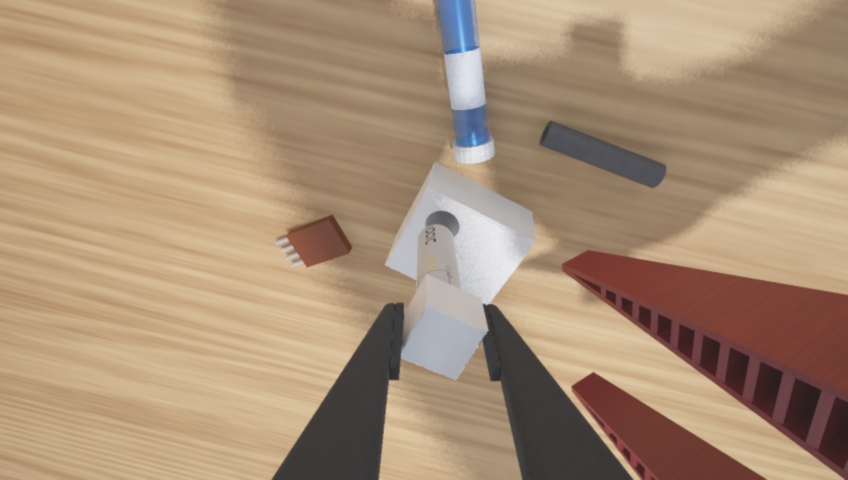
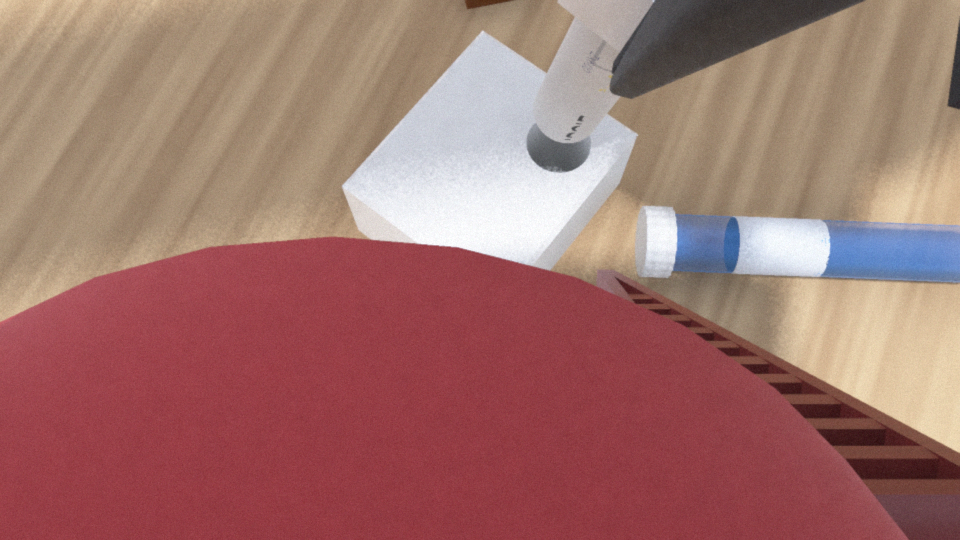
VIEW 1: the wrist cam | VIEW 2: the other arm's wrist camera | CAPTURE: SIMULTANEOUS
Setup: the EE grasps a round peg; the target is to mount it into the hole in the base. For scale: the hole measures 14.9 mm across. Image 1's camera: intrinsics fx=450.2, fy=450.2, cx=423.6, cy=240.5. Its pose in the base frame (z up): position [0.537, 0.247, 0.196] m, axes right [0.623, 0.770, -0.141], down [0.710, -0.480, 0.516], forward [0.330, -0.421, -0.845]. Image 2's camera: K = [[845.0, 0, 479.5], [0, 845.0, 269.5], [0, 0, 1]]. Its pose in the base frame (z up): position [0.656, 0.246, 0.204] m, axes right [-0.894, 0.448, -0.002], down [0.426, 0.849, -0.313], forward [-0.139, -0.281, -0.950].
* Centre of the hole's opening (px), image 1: (442, 226)
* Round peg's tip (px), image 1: (435, 241)
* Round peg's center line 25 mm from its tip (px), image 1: (437, 269)
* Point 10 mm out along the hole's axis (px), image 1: (439, 238)
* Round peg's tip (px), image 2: (566, 110)
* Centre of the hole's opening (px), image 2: (558, 143)
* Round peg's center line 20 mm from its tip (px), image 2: (588, 75)
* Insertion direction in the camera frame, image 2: [0.00, 0.31, 0.95]
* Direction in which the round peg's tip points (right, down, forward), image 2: [-0.11, 0.15, 0.98]
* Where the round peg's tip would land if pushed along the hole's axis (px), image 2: (560, 138)
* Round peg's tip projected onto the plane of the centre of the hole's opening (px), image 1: (439, 225)

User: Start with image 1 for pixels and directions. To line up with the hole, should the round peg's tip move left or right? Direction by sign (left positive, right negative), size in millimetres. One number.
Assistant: -1

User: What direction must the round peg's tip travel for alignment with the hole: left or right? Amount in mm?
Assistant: 1 mm right

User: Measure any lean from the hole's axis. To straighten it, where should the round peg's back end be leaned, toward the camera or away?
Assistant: It should be leaned away from the camera.

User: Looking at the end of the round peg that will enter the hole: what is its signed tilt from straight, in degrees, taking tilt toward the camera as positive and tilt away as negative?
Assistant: -10°

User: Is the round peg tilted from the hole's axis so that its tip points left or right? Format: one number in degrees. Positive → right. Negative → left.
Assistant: -6
